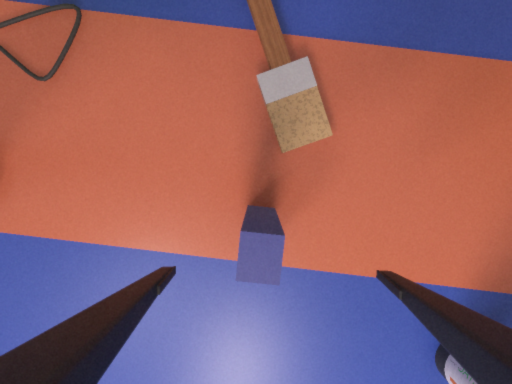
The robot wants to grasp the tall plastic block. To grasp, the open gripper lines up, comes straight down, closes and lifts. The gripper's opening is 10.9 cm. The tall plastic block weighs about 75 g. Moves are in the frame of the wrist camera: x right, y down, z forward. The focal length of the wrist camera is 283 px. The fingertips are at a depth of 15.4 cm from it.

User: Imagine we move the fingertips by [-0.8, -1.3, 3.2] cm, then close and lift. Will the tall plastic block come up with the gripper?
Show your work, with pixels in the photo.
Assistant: Open fingertips: [177, 237] and [343, 240]
Their height above the table: 8.5 cm
Way in: clear.
The fingers overlap it by 2.1 cm from their tips.
Width at the pads: 2.6 cm
Once gripped, the pads press on it about 5° from head-on.
Weight: about 75 g
Center of mass: [259, 235], 0.6 cm horizontally from the middle of where it's gripped
The pads can hold that.
Answer: Yes
